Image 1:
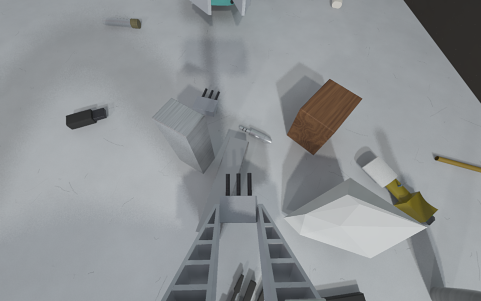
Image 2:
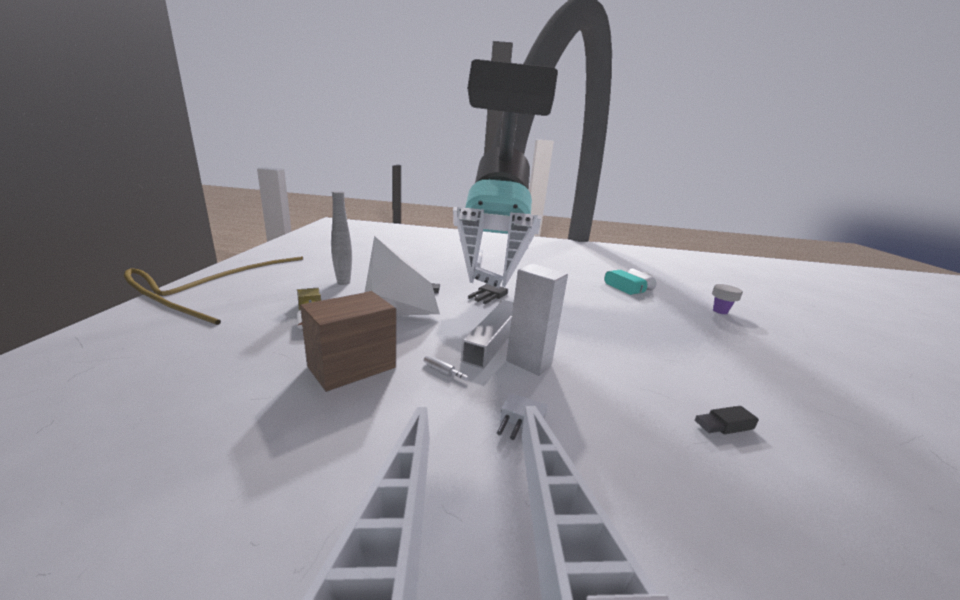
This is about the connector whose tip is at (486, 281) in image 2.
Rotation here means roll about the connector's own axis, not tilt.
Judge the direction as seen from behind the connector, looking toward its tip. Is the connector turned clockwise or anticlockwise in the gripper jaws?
Anticlockwise
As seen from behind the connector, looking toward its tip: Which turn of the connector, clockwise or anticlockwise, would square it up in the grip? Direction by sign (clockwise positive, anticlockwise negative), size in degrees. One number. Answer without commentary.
14
